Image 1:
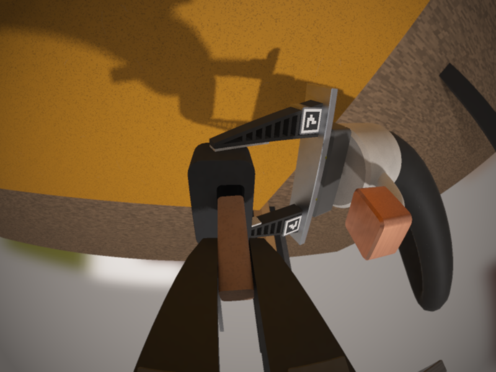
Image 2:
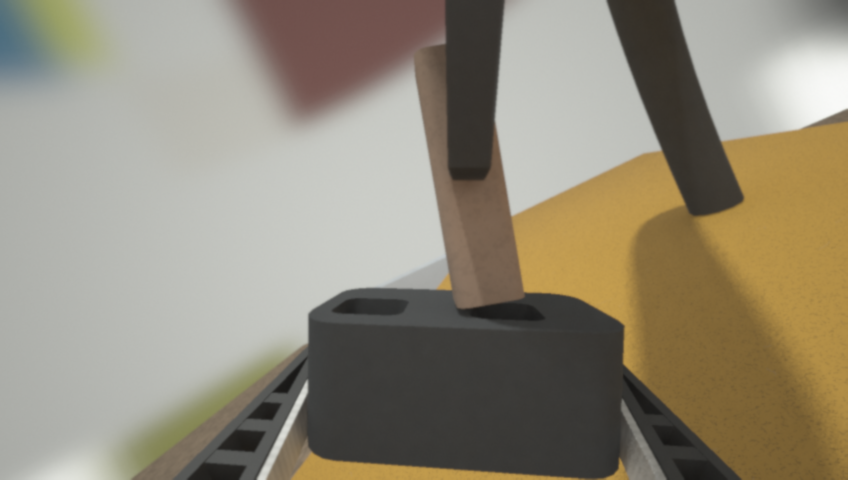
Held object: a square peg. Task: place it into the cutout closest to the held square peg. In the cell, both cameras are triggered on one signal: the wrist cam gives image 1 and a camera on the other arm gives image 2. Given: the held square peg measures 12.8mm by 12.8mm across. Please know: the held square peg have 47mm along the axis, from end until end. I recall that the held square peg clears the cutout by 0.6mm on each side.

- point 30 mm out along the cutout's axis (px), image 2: (507, 158)
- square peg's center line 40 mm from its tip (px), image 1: (235, 278)
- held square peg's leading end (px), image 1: (231, 205)
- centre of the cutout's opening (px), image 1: (230, 196)
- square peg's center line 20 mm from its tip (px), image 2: (469, 197)
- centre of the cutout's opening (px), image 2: (503, 310)
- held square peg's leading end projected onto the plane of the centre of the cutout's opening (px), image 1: (230, 202)
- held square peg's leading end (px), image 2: (486, 297)
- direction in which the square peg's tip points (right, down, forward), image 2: [0.17, 0.99, 0.02]
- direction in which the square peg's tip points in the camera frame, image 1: [-0.09, -0.67, 0.74]
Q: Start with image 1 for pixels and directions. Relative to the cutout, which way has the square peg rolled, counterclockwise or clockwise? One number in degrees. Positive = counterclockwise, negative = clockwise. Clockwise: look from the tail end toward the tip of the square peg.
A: 4
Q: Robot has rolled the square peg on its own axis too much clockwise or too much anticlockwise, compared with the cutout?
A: anticlockwise
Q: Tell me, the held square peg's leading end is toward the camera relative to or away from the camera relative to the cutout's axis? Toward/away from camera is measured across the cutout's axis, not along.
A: away
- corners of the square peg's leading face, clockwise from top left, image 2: (452, 296), (510, 286), (528, 297), (457, 309)
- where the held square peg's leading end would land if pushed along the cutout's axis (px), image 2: (486, 310)
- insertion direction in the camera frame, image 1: [-0.11, -0.51, 0.85]
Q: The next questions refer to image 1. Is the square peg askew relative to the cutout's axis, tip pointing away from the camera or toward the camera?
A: toward
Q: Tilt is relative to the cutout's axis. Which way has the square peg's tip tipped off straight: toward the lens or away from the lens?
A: Toward the lens, by 11°.
